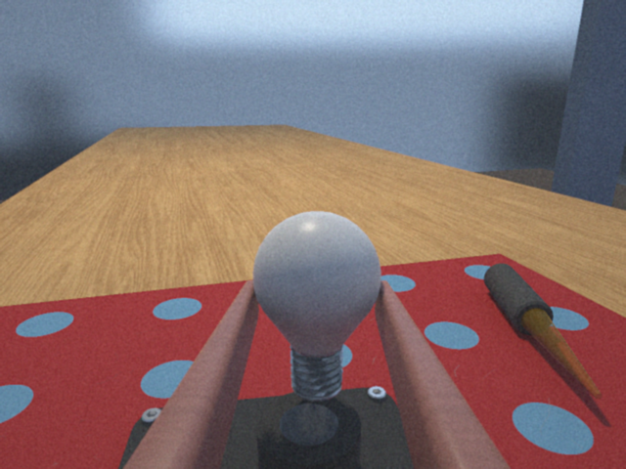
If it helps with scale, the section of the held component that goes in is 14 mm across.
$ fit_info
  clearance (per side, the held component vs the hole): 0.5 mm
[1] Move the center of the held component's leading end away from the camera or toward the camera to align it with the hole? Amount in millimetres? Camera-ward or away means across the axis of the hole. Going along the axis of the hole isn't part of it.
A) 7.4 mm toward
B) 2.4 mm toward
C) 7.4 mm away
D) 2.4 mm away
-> A

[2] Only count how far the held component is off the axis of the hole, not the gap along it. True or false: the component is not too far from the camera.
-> False

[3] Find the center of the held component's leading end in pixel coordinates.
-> [316, 385]

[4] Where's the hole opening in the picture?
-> [308, 423]

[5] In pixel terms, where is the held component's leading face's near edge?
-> [317, 402]

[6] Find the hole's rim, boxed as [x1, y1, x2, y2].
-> [279, 403, 338, 445]

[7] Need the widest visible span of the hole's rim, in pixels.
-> 59 px

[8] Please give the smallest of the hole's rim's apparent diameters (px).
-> 42 px

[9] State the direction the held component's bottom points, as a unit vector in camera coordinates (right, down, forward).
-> [0.00, 0.95, 0.31]

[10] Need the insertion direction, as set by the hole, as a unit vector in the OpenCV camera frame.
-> [0.00, 0.95, 0.31]

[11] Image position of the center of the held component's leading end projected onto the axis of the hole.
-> [308, 404]

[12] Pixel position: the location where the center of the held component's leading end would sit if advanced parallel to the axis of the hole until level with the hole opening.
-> [316, 403]

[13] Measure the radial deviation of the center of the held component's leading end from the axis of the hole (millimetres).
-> 7.7 mm
